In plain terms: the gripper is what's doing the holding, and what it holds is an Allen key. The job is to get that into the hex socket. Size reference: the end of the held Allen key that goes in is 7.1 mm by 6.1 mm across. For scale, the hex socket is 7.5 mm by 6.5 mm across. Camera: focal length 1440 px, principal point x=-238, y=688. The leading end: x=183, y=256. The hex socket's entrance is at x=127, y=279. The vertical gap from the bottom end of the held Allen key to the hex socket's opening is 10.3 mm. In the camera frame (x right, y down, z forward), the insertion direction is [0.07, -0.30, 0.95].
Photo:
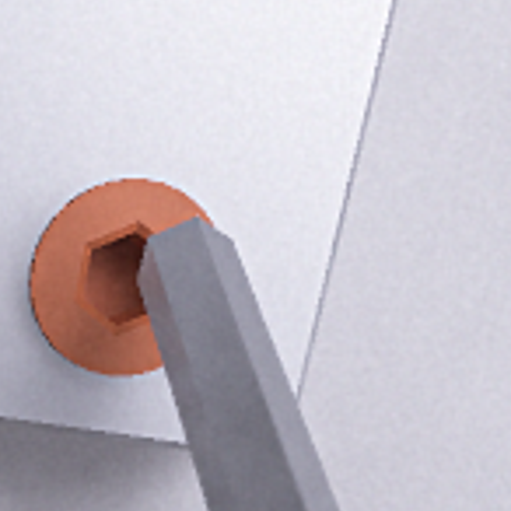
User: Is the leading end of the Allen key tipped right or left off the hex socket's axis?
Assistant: left
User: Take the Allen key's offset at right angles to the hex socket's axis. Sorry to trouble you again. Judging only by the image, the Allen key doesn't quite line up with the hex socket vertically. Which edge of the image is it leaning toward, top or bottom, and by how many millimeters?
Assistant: Top, 2 mm
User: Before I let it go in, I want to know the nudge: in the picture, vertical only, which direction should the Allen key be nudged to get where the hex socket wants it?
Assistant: Down
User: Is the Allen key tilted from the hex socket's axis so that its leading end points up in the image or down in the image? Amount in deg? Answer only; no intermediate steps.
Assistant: 31° up
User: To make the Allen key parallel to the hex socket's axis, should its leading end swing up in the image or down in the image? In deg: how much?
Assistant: 31° down
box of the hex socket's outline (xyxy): [84, 233, 171, 324]
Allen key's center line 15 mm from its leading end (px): x=227, y=382
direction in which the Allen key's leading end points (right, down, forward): [0.00, -0.76, 0.65]
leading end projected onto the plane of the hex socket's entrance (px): x=156, y=254
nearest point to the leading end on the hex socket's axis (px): x=151, y=283
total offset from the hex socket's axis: 3 mm
